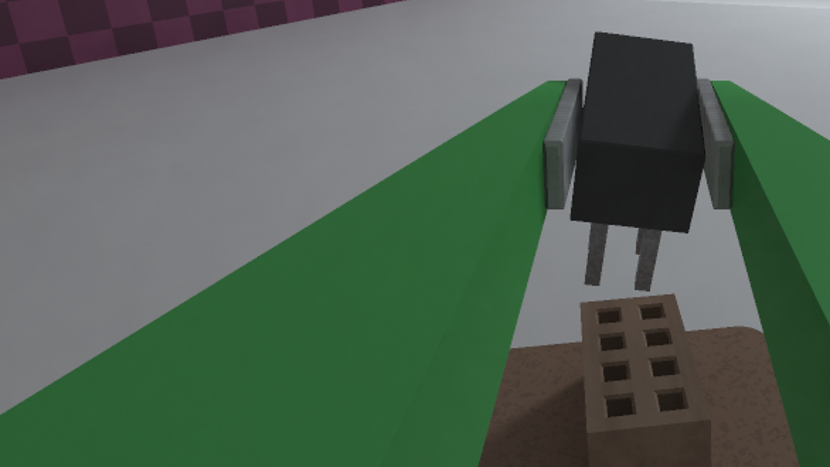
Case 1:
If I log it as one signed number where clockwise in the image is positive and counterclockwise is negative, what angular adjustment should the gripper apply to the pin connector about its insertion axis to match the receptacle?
-6°

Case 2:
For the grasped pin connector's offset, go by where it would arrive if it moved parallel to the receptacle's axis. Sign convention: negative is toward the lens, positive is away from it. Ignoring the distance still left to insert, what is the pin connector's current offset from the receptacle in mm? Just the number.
9

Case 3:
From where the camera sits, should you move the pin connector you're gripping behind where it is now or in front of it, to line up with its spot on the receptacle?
In front

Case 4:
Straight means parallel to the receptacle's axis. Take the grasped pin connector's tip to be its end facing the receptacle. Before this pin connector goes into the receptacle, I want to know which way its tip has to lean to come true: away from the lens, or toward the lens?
Toward the lens

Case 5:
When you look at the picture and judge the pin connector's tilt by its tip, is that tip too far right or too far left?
The tip is too far left.

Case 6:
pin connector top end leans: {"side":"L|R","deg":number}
{"side":"R","deg":9}

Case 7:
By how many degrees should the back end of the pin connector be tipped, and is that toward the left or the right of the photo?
9°, toward the left.

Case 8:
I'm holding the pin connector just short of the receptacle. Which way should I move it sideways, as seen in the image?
Right.
